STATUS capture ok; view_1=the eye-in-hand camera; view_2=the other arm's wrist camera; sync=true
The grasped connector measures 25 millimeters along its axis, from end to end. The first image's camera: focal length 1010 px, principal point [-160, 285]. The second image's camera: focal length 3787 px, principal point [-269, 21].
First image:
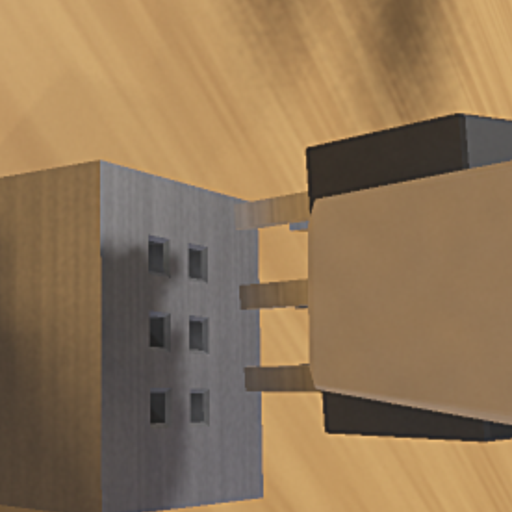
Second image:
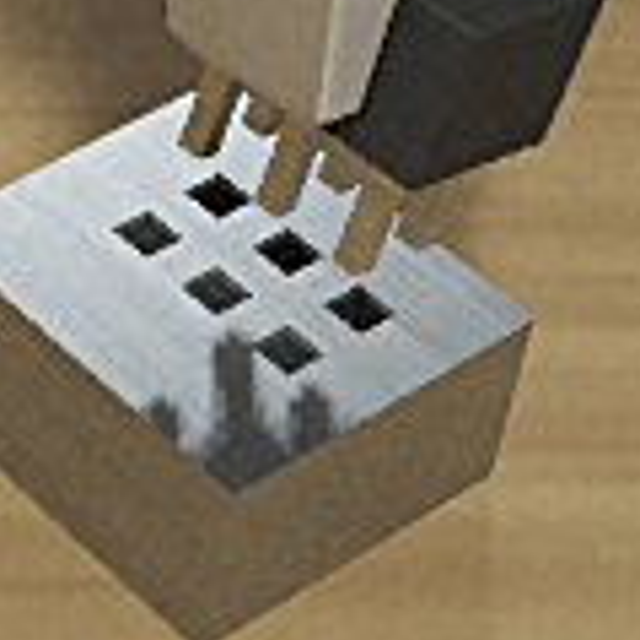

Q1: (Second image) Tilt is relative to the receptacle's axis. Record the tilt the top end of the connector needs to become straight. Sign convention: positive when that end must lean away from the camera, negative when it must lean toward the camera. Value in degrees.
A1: -11°
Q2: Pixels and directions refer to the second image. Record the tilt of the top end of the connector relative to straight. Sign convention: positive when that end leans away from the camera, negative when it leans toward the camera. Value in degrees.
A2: 11°
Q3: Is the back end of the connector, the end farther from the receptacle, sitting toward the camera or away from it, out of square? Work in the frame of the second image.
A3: Away from it
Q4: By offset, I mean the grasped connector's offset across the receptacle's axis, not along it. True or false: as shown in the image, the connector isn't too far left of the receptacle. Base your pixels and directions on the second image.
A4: True
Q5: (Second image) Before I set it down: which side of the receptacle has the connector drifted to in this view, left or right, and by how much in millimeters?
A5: Right, 2.8 millimeters
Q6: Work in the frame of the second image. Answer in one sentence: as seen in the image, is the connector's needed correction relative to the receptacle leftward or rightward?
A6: Its needed correction is leftward.
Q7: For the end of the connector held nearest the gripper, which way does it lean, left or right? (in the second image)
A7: right
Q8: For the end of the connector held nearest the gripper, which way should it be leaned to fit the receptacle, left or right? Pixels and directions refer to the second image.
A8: left
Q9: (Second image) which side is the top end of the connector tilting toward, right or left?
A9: right
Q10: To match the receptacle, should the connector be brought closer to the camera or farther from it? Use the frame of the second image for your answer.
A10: Farther
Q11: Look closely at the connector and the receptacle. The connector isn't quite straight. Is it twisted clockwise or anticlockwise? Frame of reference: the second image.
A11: anticlockwise
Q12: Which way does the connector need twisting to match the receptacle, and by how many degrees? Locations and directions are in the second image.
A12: Clockwise, 3°
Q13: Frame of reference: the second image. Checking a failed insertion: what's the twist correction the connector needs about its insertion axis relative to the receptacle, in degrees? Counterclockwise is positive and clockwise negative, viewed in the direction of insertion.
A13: -3°
